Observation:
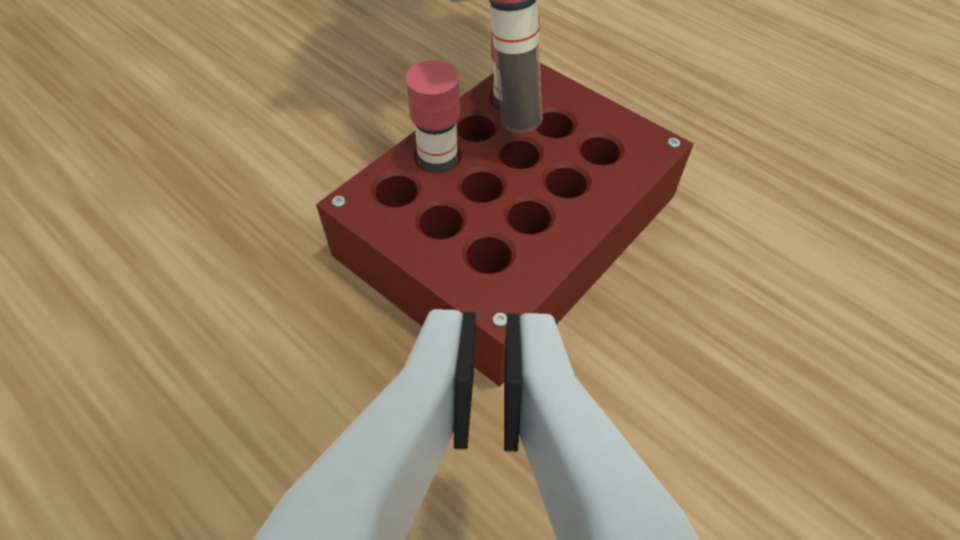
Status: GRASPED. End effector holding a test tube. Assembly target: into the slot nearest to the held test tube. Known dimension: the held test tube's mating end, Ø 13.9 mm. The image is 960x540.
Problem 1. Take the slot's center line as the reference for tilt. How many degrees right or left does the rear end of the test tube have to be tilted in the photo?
7° right.

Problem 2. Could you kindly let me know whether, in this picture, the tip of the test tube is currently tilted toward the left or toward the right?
The tip is tilted toward the right.

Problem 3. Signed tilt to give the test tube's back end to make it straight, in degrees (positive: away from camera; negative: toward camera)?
-5°

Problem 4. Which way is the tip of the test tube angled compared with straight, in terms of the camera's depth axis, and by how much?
Toward the camera, 5°
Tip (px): (522, 122)
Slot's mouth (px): (519, 151)
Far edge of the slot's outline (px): (520, 137)
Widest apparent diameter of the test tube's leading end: 37 px
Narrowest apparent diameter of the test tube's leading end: 22 px
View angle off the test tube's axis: 54°
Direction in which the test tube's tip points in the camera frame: [0.10, 0.65, 0.75]
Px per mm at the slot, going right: 2.8
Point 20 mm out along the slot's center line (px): (523, 108)
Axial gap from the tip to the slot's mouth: 13.7 mm
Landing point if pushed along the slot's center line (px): (519, 151)
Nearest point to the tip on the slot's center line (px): (522, 122)
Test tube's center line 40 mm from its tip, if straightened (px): (530, 17)
